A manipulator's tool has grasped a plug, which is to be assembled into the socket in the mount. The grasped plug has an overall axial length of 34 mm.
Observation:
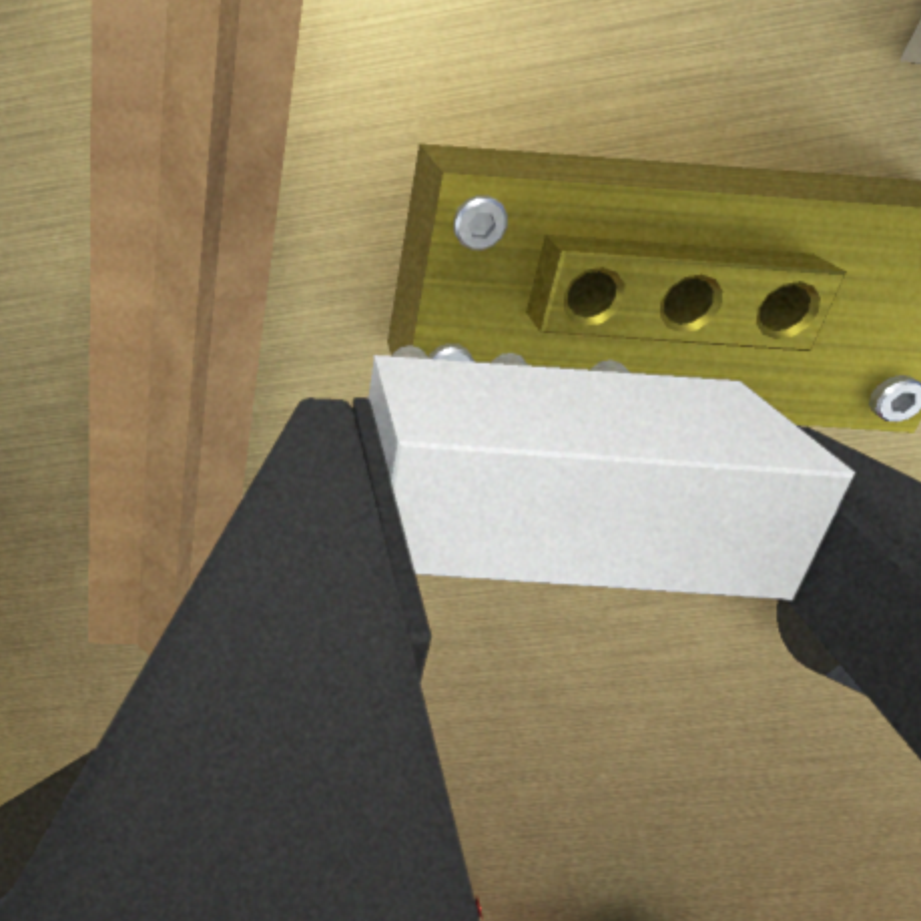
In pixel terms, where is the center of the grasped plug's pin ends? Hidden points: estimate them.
(507, 371)
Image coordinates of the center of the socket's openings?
(691, 303)
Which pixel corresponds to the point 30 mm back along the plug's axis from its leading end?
(591, 503)
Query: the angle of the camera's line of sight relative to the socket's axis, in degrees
33°
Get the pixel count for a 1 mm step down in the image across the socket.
8.1
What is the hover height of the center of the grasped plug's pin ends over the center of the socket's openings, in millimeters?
6.1 mm
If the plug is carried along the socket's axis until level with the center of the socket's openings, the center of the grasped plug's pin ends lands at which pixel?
(495, 351)
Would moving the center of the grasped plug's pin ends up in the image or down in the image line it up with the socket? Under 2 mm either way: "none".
up
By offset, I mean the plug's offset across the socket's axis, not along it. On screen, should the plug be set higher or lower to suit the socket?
higher
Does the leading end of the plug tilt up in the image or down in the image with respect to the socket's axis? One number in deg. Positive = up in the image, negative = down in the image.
-2
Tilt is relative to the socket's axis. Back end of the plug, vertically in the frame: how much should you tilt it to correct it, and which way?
2°, down
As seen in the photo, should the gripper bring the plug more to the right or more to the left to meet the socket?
It should bring it more to the right.
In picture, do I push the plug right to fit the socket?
Yes
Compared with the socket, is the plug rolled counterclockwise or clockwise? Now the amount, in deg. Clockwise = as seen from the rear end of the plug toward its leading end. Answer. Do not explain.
0°
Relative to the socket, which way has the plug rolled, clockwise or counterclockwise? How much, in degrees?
0°
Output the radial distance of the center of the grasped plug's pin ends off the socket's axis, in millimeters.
23.7 mm
